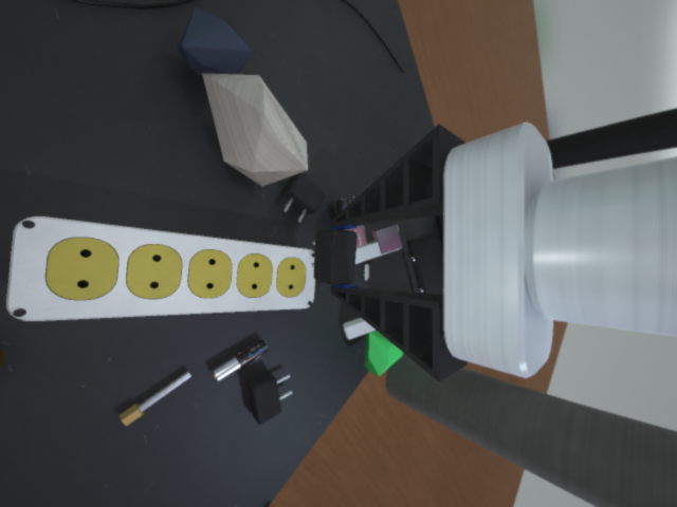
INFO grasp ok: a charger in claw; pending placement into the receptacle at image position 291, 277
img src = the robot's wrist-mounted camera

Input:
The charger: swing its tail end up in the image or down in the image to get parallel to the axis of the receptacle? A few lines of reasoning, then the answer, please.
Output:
Leading end at (313, 253)
30 mm back along its center line: (335, 256)
If it were straight, that would be at (335, 253)
The difference has a component of 2.7 px down in the image
At about 1.33 px/mm, that's 2.7 / 1.33 = 2.0 mm
Its tail end leans asin(2.0 / 30) = 4° that way, so its leading end points up in the image
Answer: up
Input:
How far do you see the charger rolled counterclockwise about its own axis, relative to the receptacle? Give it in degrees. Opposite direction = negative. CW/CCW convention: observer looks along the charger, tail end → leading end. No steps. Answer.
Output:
4
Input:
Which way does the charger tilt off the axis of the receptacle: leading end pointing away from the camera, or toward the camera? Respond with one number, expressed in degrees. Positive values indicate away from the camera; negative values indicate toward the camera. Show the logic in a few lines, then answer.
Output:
If it were straight, the charger would be seen about 32° from end-on
It's seen about 33° from end-on
Its tail end leans 33 - 32 = 1° away from the camera, so its leading end points toward the camera
Answer: -1
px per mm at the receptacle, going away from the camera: 0.9
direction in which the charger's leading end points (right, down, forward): [-0.62, -0.11, 0.78]
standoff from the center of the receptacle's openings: 38.6 mm
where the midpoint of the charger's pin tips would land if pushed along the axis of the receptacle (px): (292, 253)
